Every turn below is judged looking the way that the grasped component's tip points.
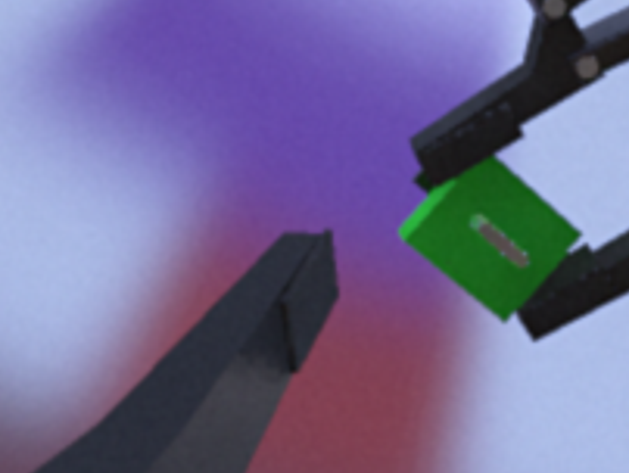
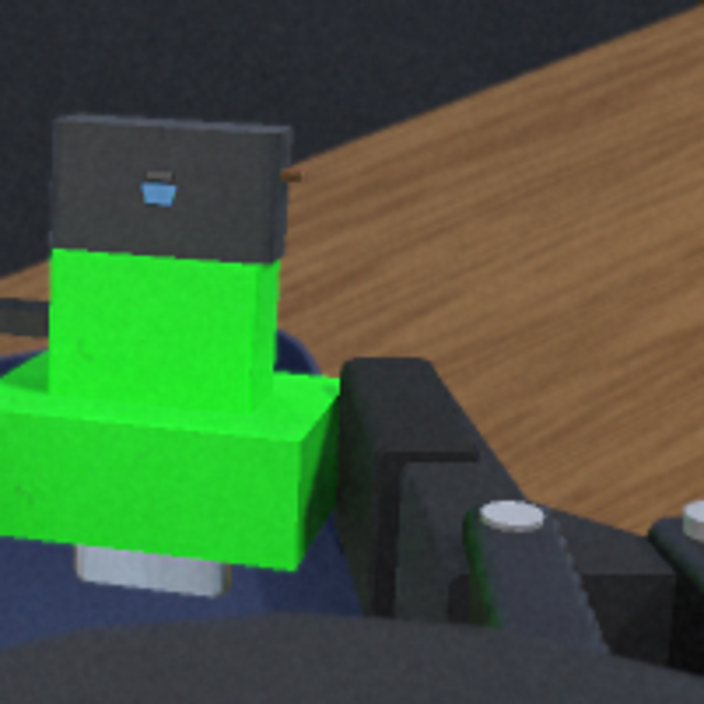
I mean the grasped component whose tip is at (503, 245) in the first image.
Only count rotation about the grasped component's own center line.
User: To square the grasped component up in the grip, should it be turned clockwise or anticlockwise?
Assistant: Anticlockwise
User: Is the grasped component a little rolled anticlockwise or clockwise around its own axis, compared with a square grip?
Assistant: Clockwise
